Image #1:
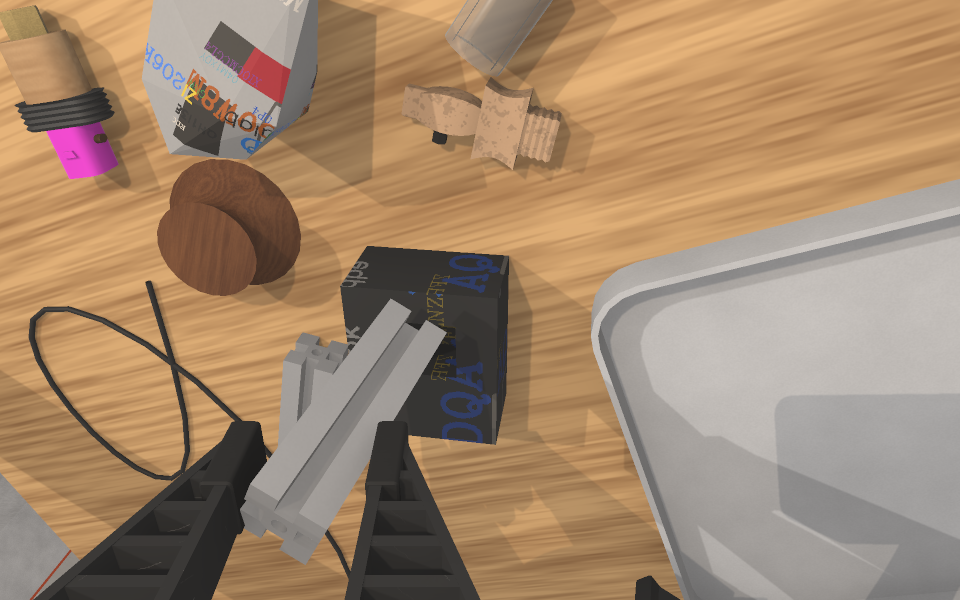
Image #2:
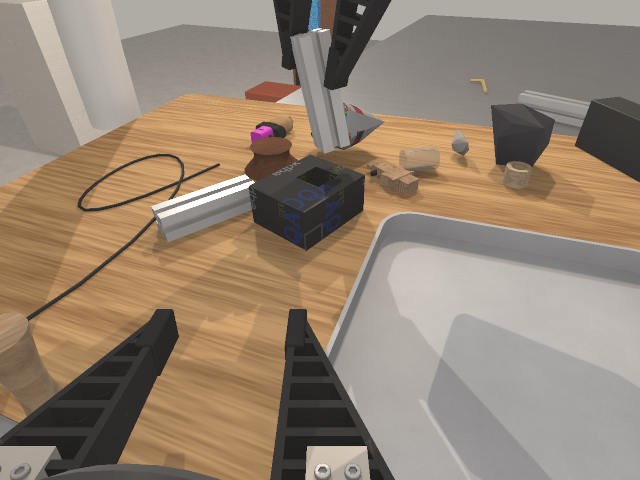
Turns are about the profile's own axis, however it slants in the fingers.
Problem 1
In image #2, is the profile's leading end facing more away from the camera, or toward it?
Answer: away
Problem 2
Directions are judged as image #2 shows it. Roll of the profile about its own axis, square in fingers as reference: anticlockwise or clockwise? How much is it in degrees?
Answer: clockwise, 25°
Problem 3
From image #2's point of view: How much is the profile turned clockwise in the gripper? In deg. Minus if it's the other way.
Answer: +25
